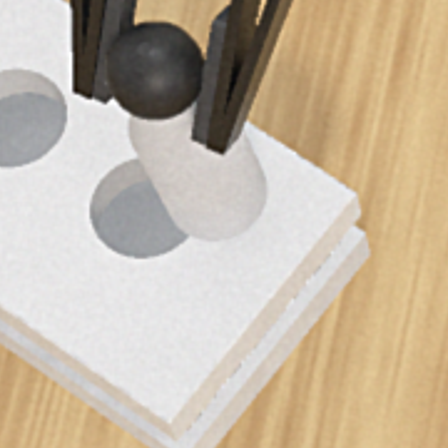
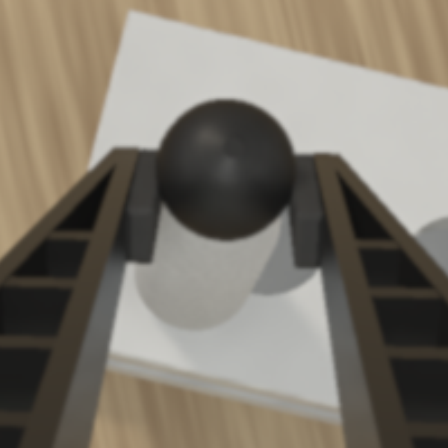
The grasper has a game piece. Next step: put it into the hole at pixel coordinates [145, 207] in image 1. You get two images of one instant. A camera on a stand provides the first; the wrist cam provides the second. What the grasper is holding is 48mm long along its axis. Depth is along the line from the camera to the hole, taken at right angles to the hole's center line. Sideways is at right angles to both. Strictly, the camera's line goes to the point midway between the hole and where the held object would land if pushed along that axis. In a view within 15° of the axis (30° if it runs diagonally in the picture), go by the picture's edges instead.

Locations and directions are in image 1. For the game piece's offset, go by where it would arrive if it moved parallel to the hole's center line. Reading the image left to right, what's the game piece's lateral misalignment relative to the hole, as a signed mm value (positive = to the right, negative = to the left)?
+10 mm
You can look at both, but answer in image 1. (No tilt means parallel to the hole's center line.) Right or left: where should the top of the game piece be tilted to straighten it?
right
